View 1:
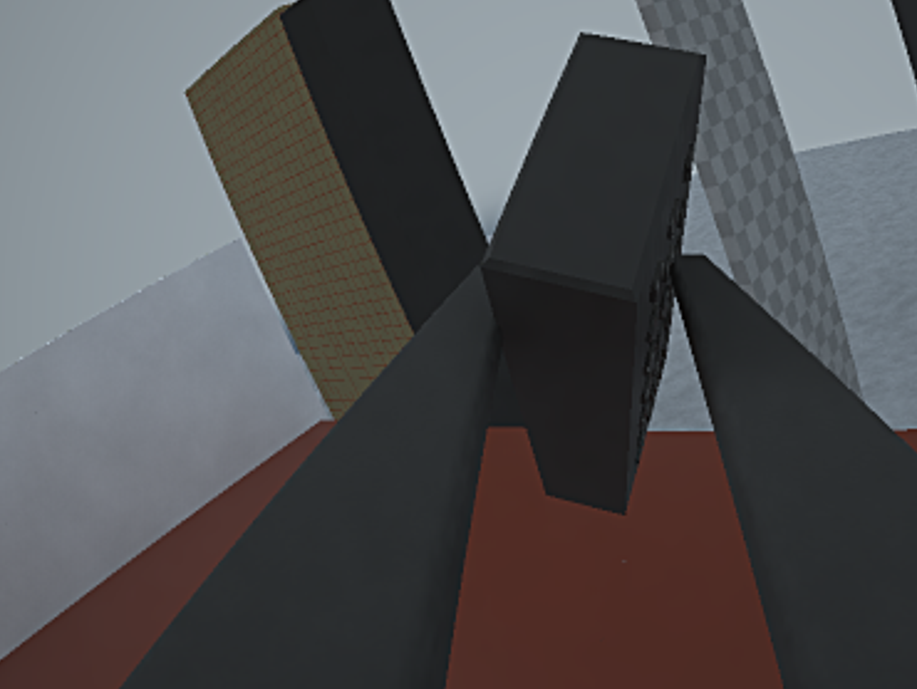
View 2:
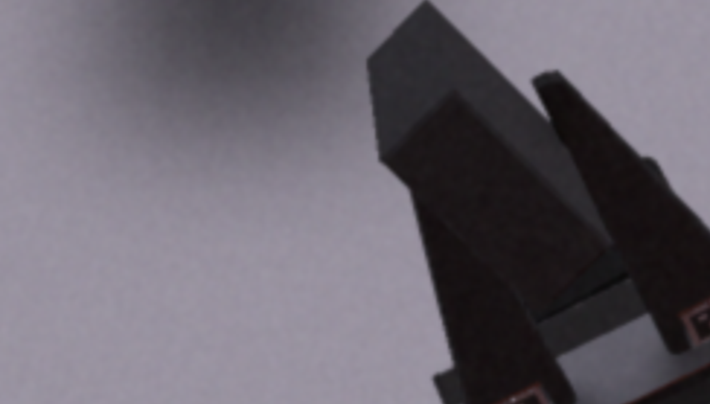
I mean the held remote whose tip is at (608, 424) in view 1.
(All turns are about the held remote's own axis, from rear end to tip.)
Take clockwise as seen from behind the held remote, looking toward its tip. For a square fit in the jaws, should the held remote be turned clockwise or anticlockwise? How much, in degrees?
18° anticlockwise
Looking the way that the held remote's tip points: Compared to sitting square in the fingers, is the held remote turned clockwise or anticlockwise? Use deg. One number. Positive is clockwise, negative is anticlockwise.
+18
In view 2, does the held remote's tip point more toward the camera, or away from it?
toward
